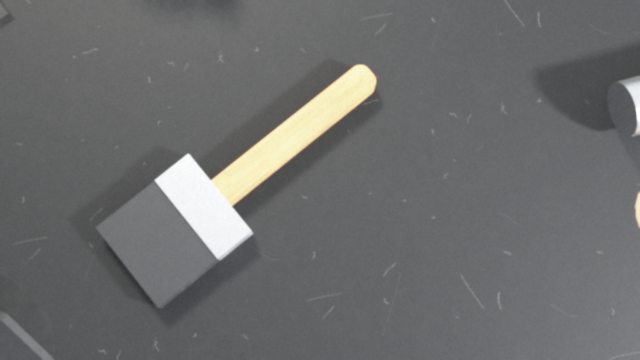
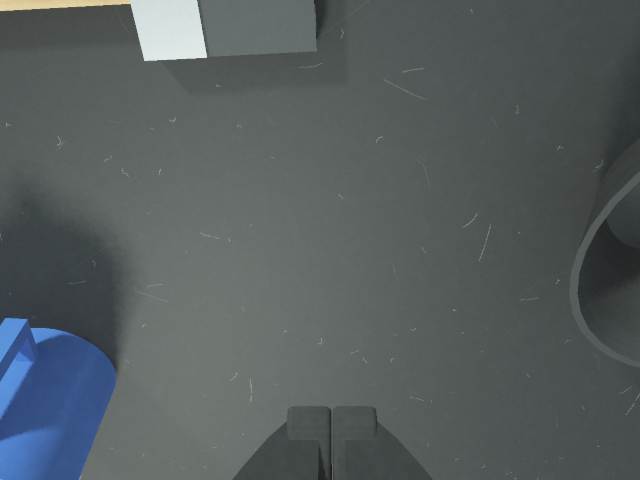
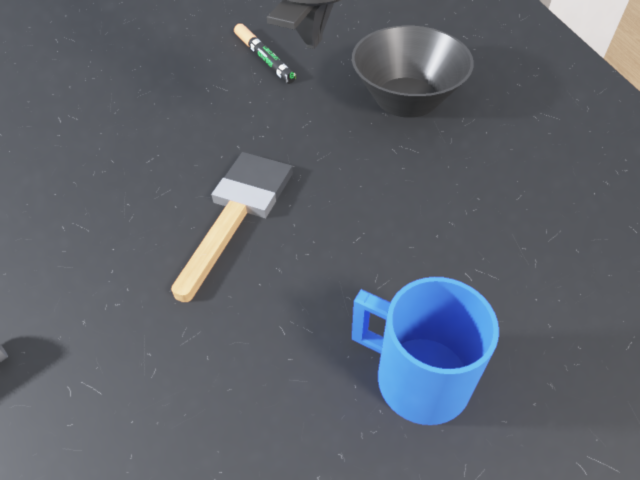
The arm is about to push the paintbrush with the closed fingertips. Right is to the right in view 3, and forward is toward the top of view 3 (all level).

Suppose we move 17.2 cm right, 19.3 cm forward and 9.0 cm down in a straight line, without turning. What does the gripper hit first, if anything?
Nothing
